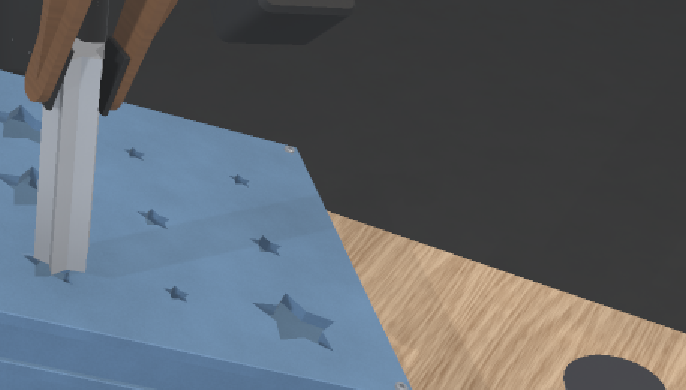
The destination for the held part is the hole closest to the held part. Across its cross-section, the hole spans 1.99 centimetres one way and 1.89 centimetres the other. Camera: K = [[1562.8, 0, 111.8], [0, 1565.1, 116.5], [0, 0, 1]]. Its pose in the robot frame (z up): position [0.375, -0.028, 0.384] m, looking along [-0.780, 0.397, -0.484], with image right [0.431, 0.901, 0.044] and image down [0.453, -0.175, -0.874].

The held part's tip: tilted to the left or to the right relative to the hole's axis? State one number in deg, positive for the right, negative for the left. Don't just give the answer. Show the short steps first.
Tip at [63, 260]
50 mm back along its center line: [72, 133]
If it were straight, that would be at [113, 139]
The difference has a component of 40.2 px to the left
At about 3.03 px/mm, that's 40.2 / 3.03 = 13.3 mm
Its back end leans asin(13.3 / 50) = 15° that way, so its tip points to the right
Answer: 15
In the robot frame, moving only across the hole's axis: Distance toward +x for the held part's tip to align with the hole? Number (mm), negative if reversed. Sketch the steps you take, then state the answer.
Move to the right ≈ -3.2 mm, along [0.57, 0.77, -0.29]
Move further from the camera ≈ -1.2 mm, along [-0.81, 0.57, -0.10]
x: -3.2 × 0.57 + -1.2 × -0.81 = -0.9 mm
Answer: -0.9
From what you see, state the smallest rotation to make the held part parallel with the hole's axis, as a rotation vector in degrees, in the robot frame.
[-15, 5, 0]
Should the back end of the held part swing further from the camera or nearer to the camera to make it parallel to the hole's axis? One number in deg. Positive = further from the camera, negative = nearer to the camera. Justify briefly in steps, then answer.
If it were straight, the held part would be seen about 60° from end-on
It's seen about 56° from end-on
Its back end leans 60 - 56 = 4° nearer to the camera, so its tip points further from the camera
Answer: 4
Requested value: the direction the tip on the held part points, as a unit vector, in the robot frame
[0.00, -0.03, -1.00]
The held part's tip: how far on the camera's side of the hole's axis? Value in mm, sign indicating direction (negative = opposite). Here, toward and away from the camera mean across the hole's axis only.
-1.2
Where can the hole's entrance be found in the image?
[51, 265]
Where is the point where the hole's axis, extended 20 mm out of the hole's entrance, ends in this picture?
[70, 218]
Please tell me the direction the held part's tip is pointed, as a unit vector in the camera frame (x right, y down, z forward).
[-0.07, 0.88, 0.47]
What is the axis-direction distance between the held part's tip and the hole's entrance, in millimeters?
2.9 mm
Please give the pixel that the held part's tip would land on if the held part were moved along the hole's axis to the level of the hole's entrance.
[60, 267]
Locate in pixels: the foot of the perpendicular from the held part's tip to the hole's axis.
[53, 258]
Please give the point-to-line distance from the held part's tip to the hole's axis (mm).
3.4 mm
